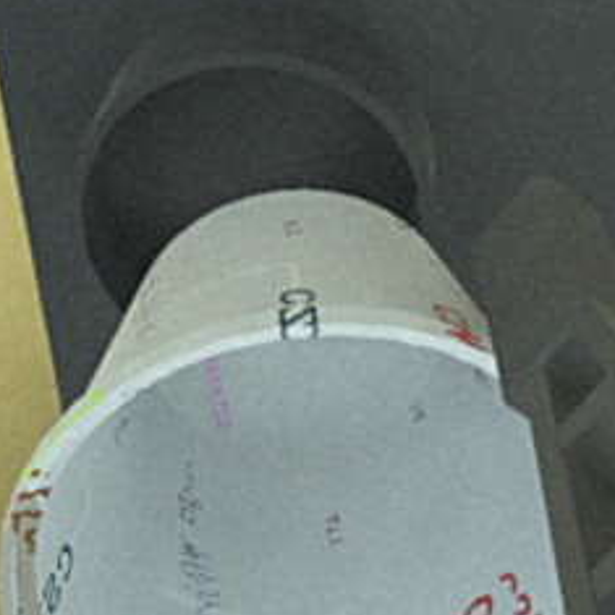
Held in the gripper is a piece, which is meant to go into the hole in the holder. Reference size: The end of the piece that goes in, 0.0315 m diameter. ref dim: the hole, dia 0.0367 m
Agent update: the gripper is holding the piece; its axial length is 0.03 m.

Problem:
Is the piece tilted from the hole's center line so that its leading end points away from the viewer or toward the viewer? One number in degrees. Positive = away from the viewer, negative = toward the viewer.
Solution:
-3
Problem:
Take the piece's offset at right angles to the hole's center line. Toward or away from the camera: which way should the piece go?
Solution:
Toward the camera
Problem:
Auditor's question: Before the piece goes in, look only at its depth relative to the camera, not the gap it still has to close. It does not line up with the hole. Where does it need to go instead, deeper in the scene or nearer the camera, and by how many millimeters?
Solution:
Nearer the camera, 3.3 mm
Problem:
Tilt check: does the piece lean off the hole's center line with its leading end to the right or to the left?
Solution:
Left
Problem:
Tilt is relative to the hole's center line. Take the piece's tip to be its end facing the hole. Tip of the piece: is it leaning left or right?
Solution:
Left.
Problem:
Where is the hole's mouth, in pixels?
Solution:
(251, 224)
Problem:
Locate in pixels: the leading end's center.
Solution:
(294, 327)
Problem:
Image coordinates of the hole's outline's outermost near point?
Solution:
(273, 68)
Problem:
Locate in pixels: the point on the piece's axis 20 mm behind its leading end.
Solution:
(308, 480)
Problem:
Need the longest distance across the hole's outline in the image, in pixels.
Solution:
342 px
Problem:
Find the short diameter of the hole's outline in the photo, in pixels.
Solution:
301 px
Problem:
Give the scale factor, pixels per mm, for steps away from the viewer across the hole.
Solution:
8.3
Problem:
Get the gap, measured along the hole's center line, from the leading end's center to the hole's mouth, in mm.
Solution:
12.6 mm
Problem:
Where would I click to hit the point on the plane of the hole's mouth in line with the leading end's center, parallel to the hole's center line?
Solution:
(302, 259)
